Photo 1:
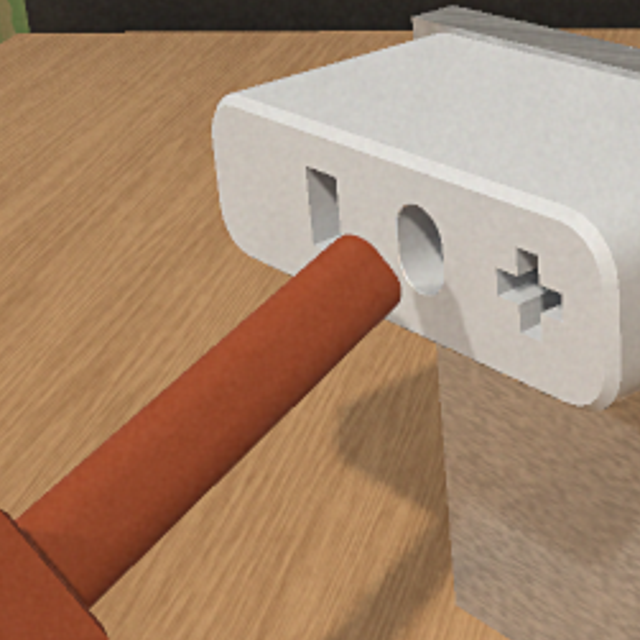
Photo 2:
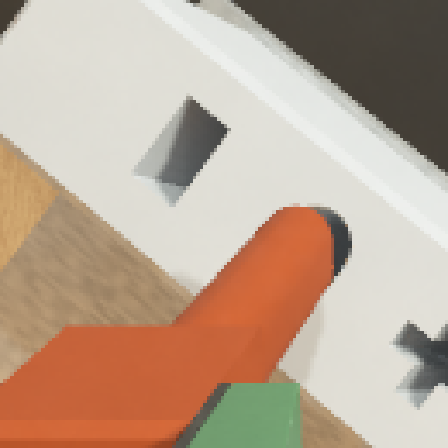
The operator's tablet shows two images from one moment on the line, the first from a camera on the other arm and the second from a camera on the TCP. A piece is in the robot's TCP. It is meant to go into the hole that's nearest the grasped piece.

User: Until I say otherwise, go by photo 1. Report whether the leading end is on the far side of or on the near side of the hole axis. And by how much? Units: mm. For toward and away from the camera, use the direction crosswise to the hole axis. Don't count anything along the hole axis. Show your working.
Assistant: Photo 1: leading end at [365, 273], hole at [419, 250]
Photo 2: leading end at [297, 253], hole at [306, 255]
Let g be the gap along the axis, d the offset away from photo 1's camera, and s the offset downward in photo 1
s ≈ 0.2 mm
In photo 1 it looks 7.3 mm out along the axis: 0.82 g + 0.57 d = 7.3
In photo 2 it looks 1.0 mm out along the axis: 0.36 g + 0.93 d - 0.04 s = 1.0
Solving: g = 11.1 mm, d = -3.2 mm
Answer: Near side, 3.2 mm
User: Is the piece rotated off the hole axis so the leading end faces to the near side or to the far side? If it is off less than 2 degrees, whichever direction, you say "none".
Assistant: Far side
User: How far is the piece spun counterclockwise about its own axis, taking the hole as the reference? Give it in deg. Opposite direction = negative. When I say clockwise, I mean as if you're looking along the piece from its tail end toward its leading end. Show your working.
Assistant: Across its leading end, its midline runs from [337, 238] to [394, 307]
Matched to the hole, that would run from [358, 234] to [372, 311]
So it's rolled about 37° counterclockwise
Answer: +37
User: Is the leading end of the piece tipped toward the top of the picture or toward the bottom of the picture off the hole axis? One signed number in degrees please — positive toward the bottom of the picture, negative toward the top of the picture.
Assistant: -15
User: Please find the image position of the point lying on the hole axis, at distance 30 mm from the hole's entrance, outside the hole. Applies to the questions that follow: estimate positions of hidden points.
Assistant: [227, 326]
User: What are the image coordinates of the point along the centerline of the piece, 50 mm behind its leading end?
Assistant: [105, 515]
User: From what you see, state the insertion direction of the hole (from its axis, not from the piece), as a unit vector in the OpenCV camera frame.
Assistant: [0.74, -0.27, 0.62]
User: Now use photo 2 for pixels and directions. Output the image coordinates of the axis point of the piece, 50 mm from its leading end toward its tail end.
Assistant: [203, 375]
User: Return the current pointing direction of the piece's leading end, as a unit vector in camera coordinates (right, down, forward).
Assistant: [0.00, -0.26, 0.97]
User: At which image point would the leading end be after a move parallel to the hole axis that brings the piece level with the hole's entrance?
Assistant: [330, 261]
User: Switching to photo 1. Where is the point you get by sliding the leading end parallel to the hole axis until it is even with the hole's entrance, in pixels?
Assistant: [433, 246]
